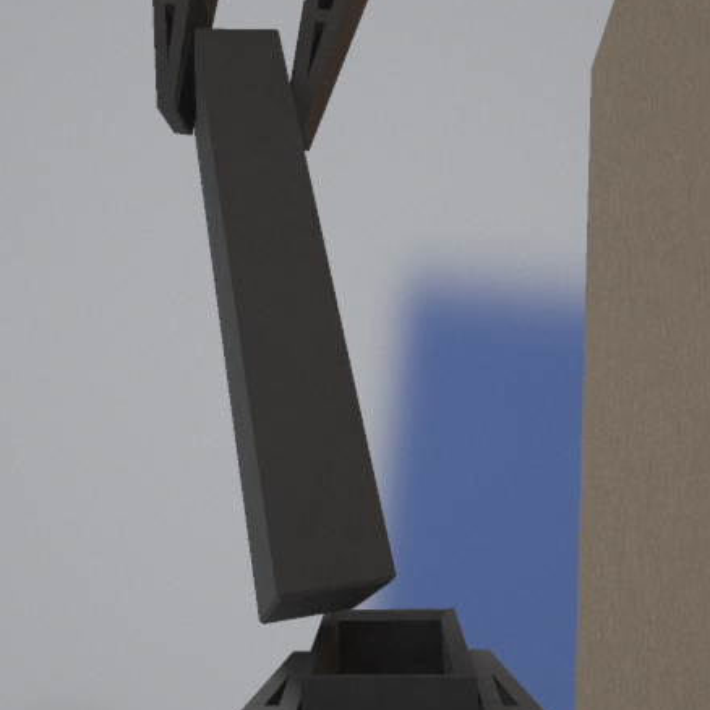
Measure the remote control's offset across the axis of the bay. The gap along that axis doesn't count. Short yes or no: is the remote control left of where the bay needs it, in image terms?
Yes

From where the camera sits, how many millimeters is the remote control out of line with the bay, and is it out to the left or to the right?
12 mm, to the left

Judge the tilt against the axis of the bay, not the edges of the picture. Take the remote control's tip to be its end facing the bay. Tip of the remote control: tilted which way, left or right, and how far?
8.8° to the right

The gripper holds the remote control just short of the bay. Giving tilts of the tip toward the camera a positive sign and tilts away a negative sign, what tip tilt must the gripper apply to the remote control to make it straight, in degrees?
-19.7°
